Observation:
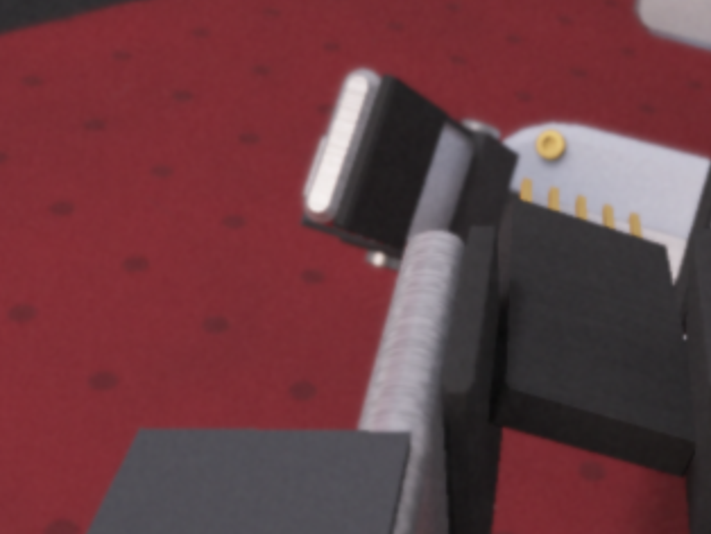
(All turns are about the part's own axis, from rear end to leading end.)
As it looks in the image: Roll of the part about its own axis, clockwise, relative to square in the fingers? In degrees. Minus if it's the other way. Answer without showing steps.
20
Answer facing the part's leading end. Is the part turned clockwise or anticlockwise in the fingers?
Anticlockwise
